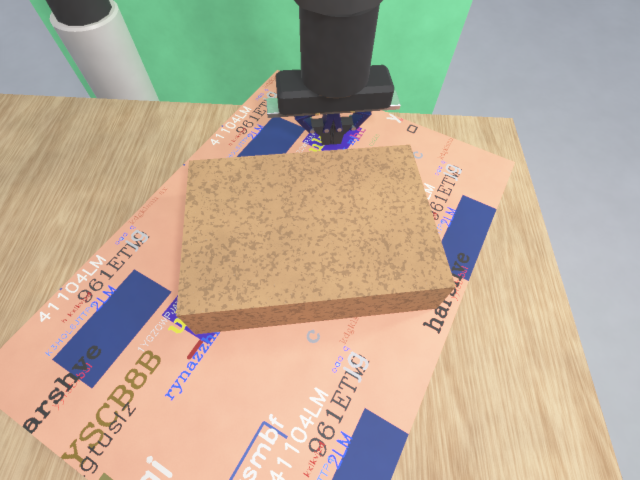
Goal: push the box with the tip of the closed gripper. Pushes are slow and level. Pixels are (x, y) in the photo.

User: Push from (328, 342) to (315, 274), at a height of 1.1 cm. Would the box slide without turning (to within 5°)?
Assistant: Yes
